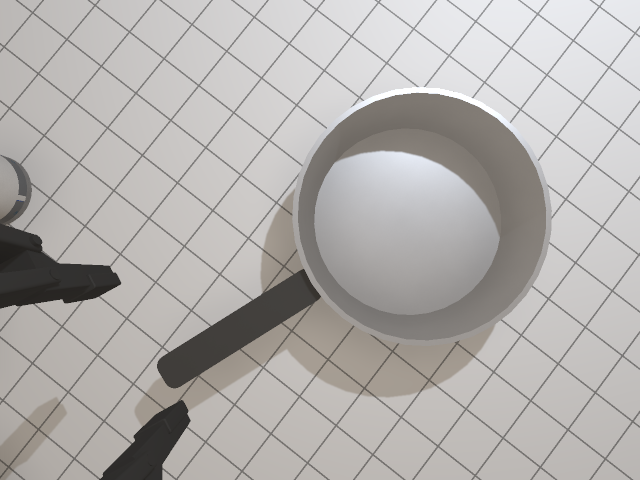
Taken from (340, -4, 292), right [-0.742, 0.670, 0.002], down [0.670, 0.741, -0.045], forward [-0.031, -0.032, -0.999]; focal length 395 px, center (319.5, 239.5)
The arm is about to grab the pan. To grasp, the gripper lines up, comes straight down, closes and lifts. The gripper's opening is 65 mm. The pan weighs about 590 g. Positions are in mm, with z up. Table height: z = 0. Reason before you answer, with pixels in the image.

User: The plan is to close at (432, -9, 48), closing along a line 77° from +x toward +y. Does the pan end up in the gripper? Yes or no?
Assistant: Open fingertips: (178, 306) and (228, 400)
Their height above the table: 48 mm
Way in: clear.
Between the pads: nothing. They close 7 mm short of it.
Answer: No
